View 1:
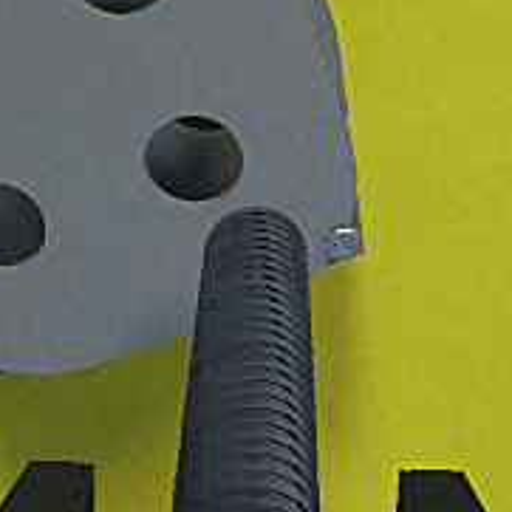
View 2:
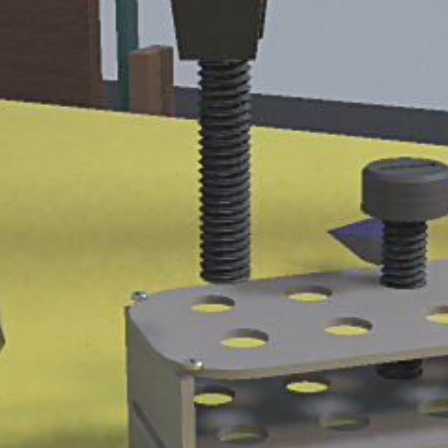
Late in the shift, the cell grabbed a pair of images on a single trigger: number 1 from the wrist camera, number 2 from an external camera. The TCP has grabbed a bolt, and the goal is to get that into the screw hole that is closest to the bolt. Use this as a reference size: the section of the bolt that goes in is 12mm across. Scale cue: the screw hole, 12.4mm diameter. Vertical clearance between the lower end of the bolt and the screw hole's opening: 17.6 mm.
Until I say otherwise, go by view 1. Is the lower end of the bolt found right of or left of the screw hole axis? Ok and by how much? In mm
8.4 mm right
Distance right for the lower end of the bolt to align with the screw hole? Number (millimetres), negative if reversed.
-8.4
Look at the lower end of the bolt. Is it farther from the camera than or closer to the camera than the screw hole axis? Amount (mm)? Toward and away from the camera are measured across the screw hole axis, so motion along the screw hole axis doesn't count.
2.9 mm farther
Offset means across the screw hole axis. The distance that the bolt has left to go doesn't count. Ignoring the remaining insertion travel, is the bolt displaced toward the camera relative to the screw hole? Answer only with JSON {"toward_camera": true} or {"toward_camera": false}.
{"toward_camera": false}
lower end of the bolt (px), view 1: (256, 253)
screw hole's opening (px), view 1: (193, 162)
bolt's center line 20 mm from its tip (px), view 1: (252, 342)
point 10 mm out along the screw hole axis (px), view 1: (188, 195)
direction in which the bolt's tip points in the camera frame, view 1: [-0.04, -0.24, 0.97]
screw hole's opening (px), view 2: (243, 337)
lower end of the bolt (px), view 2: (225, 277)
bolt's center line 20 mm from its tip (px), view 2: (224, 191)
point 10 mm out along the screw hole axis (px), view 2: (242, 297)
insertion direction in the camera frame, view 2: [0.03, 0.94, 0.35]
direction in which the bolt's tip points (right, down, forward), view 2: [0.03, 0.94, 0.35]
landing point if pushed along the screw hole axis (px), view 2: (225, 349)
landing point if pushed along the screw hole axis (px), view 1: (258, 190)
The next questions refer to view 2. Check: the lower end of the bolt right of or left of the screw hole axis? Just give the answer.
left
